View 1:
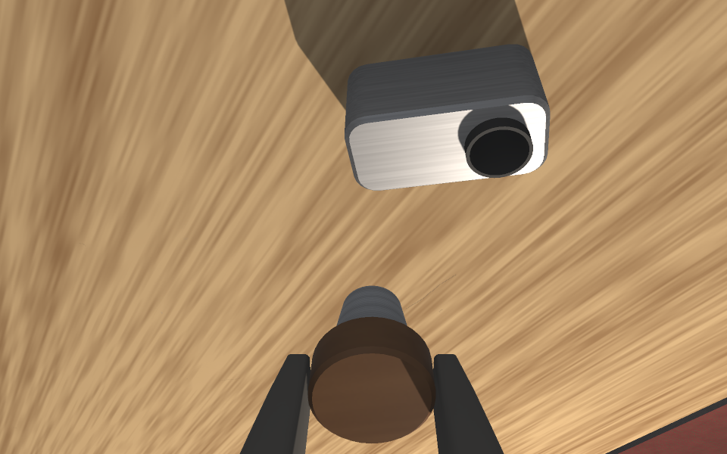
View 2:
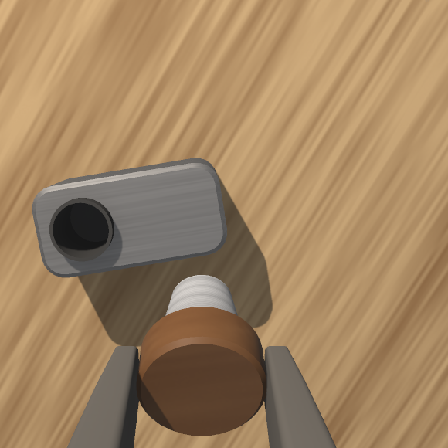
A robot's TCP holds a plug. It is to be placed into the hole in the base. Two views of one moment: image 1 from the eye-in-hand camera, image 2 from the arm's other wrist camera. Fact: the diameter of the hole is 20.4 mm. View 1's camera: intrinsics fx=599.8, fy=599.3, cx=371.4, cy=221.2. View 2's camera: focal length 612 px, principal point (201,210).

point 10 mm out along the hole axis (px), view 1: (503,172)
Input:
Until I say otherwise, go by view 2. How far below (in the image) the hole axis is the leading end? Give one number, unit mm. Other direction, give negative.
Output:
5.6
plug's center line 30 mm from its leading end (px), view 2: (201,384)
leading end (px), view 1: (371,310)
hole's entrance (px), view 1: (499,153)
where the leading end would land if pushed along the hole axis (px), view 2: (200,245)
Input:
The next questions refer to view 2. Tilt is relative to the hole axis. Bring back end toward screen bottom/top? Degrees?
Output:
Toward screen top, 19°
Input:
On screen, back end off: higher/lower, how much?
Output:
Lower, 19°
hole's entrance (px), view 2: (80,230)
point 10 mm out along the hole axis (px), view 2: (75,235)
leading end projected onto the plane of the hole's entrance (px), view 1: (373,139)
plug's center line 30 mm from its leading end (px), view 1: (371,393)
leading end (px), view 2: (201,300)
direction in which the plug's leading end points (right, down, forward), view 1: [0.00, -0.46, 0.89]
